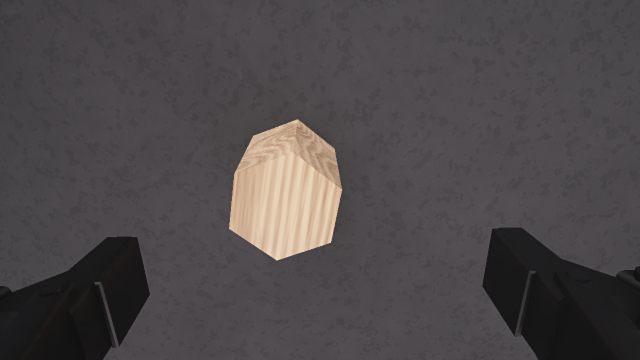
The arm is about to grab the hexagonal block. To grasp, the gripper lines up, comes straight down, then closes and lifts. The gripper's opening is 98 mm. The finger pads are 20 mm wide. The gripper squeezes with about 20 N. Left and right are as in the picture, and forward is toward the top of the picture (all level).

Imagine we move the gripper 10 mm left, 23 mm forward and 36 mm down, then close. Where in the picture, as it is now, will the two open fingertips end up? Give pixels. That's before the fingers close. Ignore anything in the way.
[146, 150] and [426, 145]

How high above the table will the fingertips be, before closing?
9 mm

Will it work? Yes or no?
Yes

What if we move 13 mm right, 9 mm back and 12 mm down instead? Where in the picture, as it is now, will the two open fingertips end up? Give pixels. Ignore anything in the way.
[204, 266] and [506, 259]

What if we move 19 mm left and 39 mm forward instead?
[39, 133] and [436, 125]
